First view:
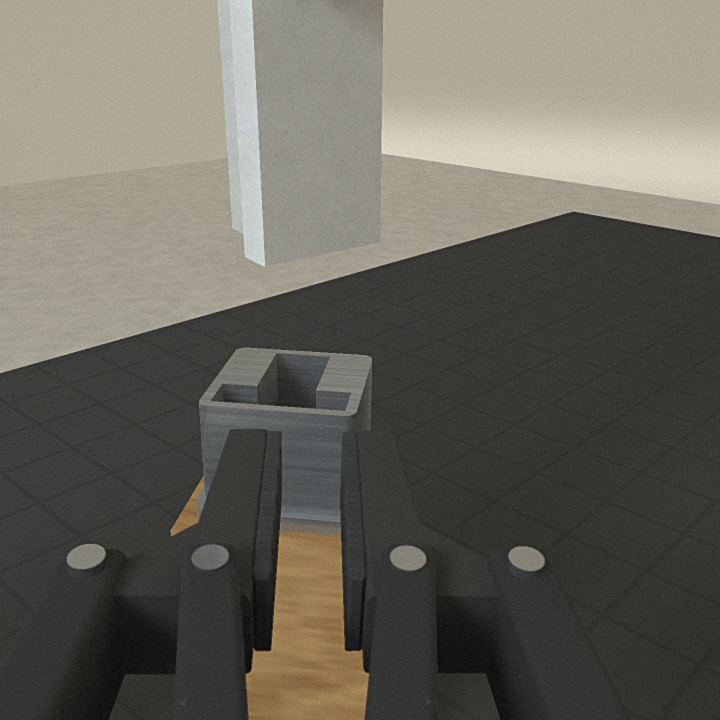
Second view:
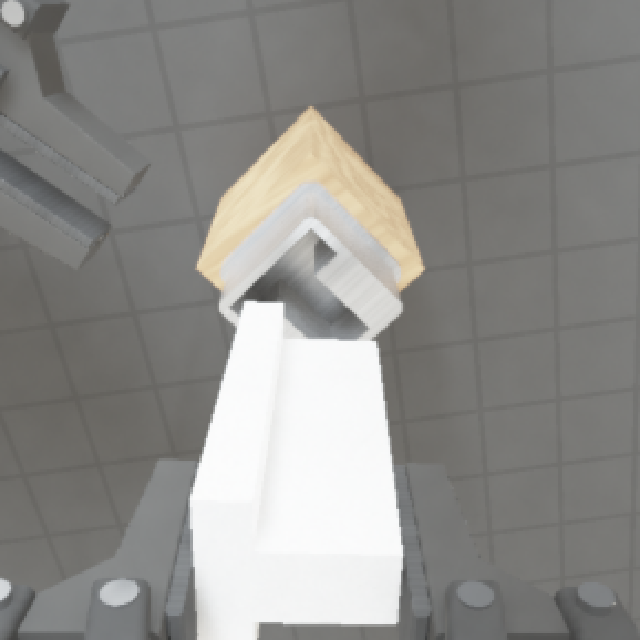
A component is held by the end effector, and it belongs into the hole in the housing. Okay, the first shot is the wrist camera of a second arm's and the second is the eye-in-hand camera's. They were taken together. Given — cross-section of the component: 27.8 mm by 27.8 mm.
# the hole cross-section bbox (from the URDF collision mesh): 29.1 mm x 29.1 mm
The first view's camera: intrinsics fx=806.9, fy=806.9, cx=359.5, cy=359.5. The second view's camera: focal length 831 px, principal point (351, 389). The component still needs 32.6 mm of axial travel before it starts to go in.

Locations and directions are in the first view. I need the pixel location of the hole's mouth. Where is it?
(291, 378)

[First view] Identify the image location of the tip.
(288, 238)

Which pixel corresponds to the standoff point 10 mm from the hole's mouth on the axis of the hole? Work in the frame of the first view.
(290, 337)

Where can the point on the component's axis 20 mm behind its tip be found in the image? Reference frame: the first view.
(285, 142)

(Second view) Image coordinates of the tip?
(310, 365)

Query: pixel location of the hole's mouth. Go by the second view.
(311, 307)

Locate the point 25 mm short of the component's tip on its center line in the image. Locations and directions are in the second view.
(307, 419)

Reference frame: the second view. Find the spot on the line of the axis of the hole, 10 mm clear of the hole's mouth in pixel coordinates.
(311, 323)

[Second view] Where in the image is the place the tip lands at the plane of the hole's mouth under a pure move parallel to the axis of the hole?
(310, 307)

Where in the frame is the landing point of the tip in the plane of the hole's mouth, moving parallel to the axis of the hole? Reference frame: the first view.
(290, 378)

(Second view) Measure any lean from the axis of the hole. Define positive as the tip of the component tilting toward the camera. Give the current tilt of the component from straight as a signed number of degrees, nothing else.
-2.2

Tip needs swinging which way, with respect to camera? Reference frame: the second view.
Toward the camera.

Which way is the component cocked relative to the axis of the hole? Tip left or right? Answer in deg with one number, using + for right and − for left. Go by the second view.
+1.3

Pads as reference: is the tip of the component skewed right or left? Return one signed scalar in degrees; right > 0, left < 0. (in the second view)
+1.3

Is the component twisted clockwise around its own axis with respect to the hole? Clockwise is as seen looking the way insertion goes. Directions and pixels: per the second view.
No

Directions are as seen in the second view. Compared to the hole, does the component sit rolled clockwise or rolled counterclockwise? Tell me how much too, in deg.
43.7 degrees counterclockwise
